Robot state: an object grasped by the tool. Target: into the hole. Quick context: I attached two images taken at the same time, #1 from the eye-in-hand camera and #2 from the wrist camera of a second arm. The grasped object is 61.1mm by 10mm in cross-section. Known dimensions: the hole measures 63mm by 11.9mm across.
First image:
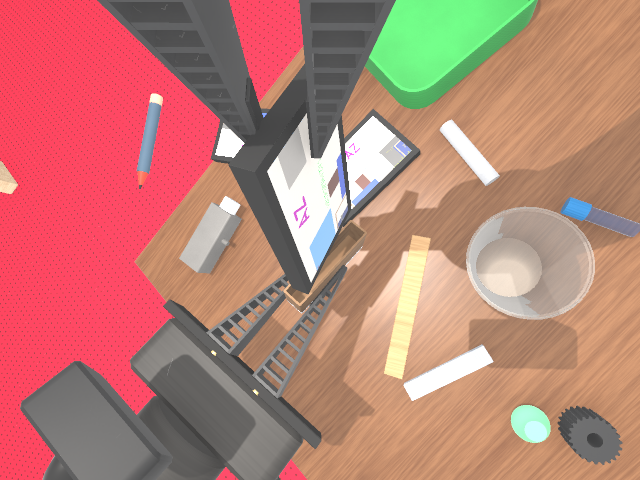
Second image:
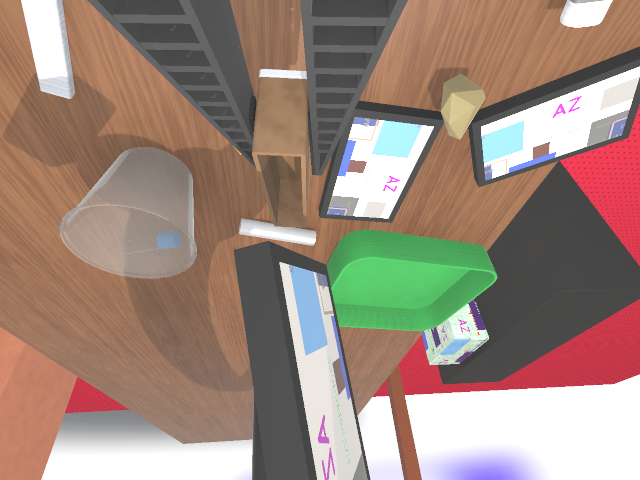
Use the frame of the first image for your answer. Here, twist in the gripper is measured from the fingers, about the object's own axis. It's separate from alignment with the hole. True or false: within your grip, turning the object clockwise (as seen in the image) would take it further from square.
True
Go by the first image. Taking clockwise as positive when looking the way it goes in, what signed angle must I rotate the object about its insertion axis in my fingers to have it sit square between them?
-24°
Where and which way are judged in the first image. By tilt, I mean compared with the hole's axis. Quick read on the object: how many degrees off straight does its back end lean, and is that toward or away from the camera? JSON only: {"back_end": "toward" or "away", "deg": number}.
{"back_end": "away", "deg": 10}
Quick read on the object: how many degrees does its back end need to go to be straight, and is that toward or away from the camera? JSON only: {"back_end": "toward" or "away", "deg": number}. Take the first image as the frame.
{"back_end": "toward", "deg": 10}
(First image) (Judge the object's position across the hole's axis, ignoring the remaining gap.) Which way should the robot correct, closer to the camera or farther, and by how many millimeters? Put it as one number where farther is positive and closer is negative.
-2 mm
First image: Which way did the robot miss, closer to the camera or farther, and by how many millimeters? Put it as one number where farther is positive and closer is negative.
+2 mm
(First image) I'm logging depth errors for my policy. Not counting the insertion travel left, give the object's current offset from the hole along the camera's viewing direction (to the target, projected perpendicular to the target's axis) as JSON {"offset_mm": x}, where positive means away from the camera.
{"offset_mm": 2}
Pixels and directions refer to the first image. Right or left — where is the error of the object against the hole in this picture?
Left
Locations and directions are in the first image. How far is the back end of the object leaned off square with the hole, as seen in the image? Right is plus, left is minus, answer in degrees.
-9°
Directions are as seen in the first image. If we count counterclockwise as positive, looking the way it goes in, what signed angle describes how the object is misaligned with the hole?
17°
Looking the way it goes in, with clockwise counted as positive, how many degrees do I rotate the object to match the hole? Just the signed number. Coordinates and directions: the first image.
+17
